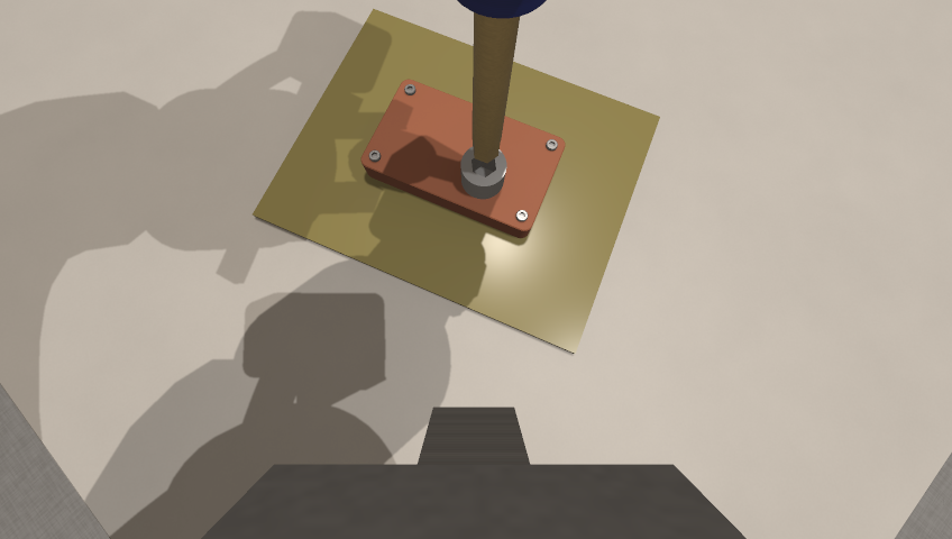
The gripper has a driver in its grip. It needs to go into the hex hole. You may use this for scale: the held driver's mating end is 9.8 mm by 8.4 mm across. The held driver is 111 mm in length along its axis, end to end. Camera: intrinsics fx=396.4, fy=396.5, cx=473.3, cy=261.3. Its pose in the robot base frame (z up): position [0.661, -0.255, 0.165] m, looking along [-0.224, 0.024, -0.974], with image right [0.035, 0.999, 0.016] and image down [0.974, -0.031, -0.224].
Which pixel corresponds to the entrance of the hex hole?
[483, 164]

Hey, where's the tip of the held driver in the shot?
[485, 151]

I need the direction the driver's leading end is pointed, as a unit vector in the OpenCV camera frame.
[-0.01, 0.23, 0.97]

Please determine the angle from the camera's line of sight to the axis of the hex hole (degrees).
27°

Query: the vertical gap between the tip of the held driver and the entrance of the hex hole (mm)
10.5 mm

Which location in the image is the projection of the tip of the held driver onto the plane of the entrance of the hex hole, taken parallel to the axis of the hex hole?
[484, 165]

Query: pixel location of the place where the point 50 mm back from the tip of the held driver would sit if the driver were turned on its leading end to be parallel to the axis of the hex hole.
[495, 44]

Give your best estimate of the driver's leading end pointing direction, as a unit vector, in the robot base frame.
[0.00, 0.00, -1.00]

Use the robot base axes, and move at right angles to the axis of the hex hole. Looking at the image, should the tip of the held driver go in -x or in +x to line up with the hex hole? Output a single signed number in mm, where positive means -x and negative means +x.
0.2

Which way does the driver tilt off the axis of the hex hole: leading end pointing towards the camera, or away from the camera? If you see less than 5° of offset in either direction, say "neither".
neither

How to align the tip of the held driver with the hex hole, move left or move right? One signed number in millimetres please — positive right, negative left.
-0.1
